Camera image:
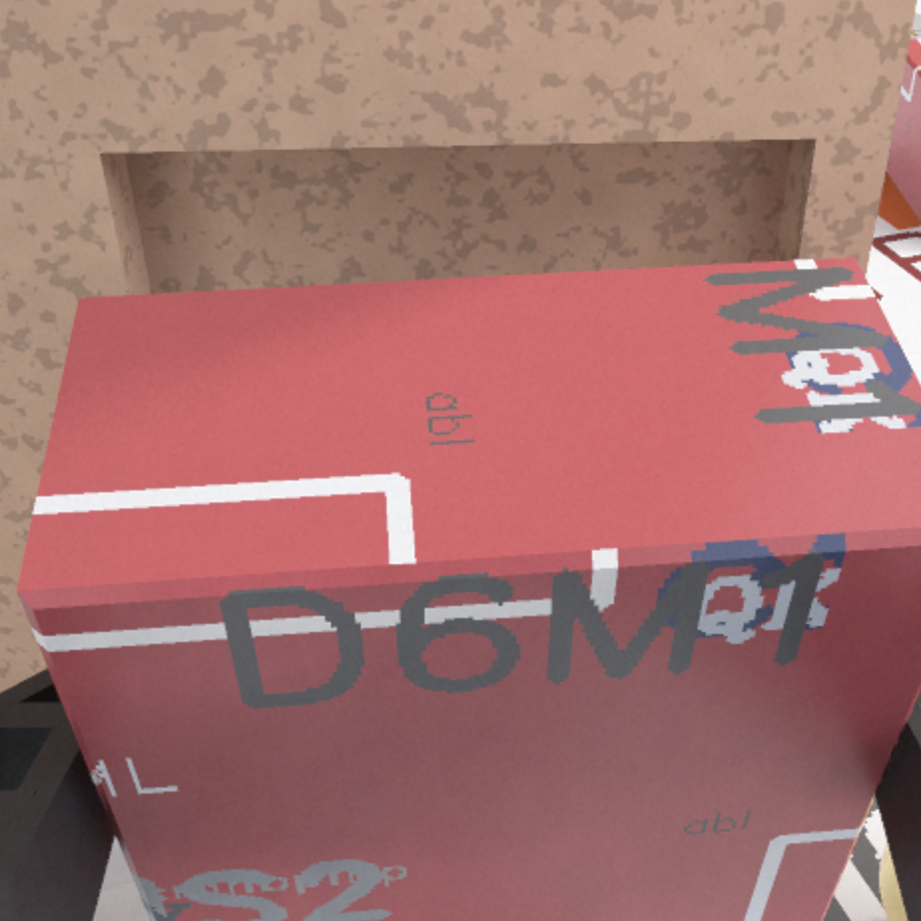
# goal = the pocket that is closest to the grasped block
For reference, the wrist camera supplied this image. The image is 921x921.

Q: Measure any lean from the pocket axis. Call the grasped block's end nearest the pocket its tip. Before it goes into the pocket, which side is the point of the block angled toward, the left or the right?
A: It's angled toward the left.

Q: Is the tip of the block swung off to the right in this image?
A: No.

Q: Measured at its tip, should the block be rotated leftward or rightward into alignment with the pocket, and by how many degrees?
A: Rightward, 4°

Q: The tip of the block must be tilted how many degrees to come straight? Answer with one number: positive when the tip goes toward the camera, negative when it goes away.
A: -9°

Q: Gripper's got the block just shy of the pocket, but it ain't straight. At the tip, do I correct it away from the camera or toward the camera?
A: Away
